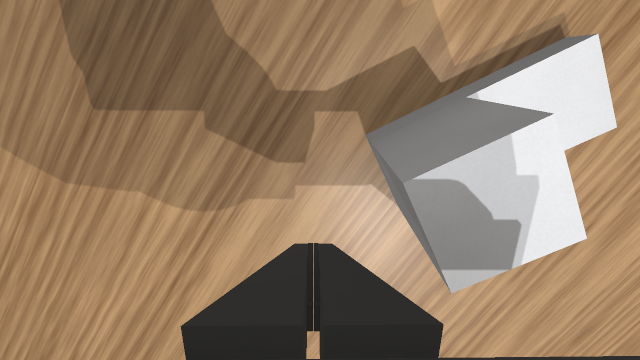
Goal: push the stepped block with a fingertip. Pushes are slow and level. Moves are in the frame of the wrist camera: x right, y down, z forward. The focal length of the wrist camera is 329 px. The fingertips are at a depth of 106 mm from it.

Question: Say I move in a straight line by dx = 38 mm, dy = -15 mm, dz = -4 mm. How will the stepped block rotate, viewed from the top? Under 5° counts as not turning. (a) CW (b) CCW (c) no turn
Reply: c

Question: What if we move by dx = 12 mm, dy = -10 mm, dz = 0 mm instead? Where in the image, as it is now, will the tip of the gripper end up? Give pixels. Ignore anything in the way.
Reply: (349, 222)

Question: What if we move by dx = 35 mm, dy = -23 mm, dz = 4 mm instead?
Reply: (417, 182)

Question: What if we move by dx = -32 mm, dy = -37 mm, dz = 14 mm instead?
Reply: (226, 142)

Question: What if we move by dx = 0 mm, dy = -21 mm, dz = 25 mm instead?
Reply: (314, 187)

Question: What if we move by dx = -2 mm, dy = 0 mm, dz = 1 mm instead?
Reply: (307, 253)
